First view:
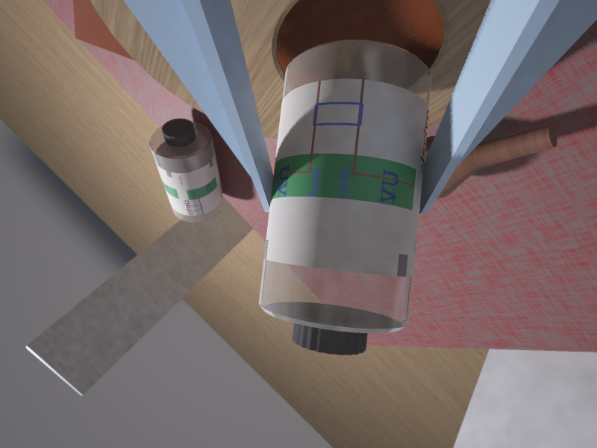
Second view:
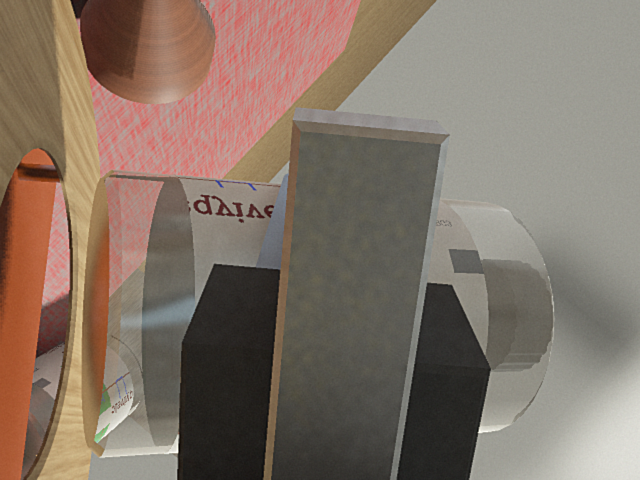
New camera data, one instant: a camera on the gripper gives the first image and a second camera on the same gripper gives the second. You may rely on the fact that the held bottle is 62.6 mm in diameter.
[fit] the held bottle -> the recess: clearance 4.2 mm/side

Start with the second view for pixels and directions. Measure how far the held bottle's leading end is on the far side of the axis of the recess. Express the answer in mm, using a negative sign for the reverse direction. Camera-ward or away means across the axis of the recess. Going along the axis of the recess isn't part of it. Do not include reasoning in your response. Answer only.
+3

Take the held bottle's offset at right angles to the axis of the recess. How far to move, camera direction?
3 mm toward the camera.

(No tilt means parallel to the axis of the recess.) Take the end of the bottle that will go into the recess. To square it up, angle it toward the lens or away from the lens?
Away from the lens

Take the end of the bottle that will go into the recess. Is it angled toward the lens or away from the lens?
Toward the lens

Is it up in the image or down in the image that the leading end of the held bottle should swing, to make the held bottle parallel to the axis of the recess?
up

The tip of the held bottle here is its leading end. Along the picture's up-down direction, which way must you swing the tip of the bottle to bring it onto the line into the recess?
Upward

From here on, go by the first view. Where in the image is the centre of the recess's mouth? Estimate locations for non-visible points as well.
[356, 55]

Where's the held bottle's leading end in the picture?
[356, 79]

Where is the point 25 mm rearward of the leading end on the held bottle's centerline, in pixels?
[350, 135]

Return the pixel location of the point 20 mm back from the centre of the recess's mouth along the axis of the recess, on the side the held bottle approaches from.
[357, 93]

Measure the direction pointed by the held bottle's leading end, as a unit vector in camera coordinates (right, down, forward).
[0.11, -0.99, 0.05]

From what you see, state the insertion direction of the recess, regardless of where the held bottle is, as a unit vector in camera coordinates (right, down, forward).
[0.05, -0.95, 0.30]

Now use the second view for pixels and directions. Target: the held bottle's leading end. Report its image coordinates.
[93, 310]

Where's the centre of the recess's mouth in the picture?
[40, 314]

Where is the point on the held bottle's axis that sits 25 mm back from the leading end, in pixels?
[204, 311]

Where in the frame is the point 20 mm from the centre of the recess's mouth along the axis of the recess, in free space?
[135, 317]

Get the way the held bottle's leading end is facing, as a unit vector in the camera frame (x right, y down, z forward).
[-0.92, -0.05, -0.39]

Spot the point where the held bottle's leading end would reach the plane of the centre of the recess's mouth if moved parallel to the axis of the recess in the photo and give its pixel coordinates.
[43, 308]

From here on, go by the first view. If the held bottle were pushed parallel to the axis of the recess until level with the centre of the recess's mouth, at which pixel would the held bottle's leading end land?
[356, 60]

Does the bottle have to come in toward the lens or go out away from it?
in

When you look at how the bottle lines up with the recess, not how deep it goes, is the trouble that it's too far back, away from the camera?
Yes
